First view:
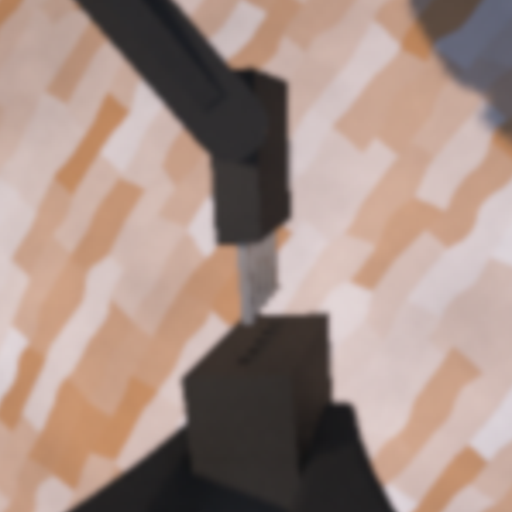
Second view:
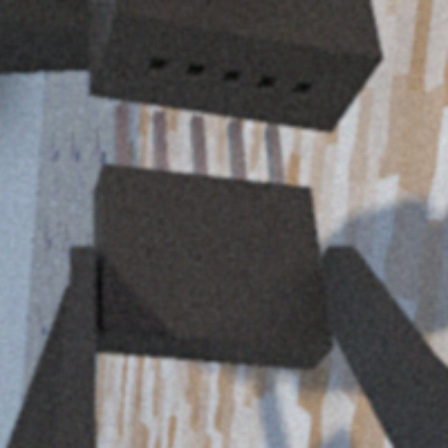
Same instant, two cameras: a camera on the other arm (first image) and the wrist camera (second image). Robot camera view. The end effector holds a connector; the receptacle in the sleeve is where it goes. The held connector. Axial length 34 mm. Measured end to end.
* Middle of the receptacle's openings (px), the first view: [263, 340]
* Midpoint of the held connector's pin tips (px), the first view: [262, 305]
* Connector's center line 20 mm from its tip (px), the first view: [254, 170]
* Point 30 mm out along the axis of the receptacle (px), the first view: [252, 148]
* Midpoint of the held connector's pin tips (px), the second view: [196, 119]
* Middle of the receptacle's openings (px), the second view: [232, 78]
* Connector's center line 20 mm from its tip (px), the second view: [205, 248]
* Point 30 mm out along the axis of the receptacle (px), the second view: [251, 270]
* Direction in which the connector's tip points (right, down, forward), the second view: [0.00, -0.87, 0.50]
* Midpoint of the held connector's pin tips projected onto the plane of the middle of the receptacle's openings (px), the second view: [193, 79]
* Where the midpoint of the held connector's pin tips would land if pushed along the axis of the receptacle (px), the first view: [265, 349]

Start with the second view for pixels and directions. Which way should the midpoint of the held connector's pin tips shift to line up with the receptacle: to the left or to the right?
Right

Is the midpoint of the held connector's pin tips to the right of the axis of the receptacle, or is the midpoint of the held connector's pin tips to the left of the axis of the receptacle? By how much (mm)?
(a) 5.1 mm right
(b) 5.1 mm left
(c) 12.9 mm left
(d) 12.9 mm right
b

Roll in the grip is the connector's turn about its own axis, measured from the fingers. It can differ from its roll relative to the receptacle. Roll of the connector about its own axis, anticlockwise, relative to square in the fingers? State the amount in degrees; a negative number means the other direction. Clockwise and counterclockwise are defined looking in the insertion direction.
-10

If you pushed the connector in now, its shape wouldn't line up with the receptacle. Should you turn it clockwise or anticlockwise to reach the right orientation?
Turn it clockwise.

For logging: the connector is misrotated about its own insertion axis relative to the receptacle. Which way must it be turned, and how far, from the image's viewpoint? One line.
clockwise 2 degrees

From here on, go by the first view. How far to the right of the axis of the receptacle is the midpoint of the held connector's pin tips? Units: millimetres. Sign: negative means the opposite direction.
+0.2

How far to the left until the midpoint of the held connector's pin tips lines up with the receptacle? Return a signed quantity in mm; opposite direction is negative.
+0.2

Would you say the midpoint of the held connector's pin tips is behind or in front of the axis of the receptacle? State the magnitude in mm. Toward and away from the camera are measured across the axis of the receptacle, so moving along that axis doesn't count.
5.2 mm in front

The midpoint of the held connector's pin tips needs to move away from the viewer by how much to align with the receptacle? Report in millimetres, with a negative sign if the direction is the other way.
+5.2
